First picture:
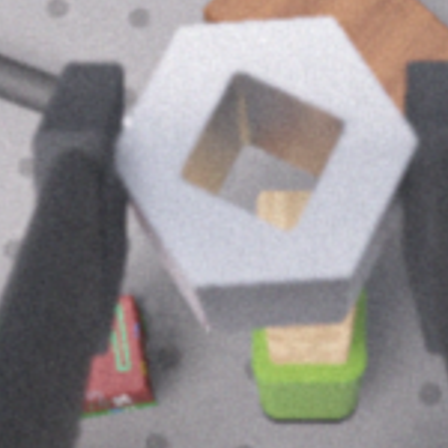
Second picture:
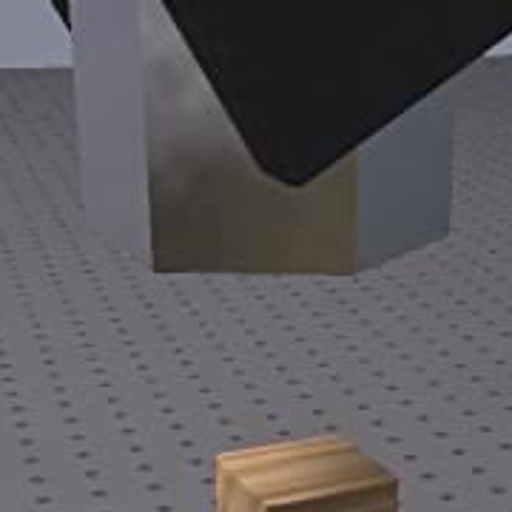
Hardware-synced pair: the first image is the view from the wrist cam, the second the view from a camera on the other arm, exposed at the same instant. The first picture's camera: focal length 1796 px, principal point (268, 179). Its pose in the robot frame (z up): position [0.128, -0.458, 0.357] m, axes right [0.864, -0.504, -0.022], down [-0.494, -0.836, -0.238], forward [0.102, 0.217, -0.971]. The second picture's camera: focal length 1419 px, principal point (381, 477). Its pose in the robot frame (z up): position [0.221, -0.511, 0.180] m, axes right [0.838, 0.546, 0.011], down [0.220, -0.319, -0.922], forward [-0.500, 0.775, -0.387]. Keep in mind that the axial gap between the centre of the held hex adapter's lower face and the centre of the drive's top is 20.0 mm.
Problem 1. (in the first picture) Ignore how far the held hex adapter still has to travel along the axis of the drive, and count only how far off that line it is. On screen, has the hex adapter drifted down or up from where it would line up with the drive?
Down

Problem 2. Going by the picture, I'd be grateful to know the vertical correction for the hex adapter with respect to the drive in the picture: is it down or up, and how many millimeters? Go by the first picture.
Up, 1.3 mm

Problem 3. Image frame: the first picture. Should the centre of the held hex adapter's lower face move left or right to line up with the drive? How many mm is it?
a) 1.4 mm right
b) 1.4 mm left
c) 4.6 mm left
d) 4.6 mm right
d

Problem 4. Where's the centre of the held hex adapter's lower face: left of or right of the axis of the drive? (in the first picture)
left

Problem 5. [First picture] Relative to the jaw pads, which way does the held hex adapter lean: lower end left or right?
right

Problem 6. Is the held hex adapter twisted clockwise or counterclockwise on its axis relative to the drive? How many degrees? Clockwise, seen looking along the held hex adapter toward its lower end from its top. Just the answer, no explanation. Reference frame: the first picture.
clockwise, 27°

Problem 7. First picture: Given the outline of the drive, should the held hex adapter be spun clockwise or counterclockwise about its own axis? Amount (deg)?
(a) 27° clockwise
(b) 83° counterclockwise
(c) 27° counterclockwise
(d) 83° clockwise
c

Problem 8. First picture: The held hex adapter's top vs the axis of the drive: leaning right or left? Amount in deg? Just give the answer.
0°

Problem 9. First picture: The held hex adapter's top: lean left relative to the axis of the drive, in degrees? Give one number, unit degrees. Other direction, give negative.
0
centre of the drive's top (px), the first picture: (308, 239)
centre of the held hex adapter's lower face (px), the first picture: (269, 215)
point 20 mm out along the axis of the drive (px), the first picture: (308, 204)
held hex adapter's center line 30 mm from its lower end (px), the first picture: (263, 149)
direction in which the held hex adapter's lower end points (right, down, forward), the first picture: [0.02, 0.24, 0.97]
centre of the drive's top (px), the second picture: (305, 467)
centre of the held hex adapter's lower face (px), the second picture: (267, 234)
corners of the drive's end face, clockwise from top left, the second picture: (212, 455), (339, 433), (402, 481), (267, 507)
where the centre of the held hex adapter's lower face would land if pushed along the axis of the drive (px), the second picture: (272, 452)
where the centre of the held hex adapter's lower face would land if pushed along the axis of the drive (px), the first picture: (273, 249)

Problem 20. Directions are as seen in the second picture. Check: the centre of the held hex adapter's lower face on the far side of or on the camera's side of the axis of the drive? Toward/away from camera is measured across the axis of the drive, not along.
far side

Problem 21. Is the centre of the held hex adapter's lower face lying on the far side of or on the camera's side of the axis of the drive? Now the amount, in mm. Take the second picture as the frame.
far side, 3.7 mm

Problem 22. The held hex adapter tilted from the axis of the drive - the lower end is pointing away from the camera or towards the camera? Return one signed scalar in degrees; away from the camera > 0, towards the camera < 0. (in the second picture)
0
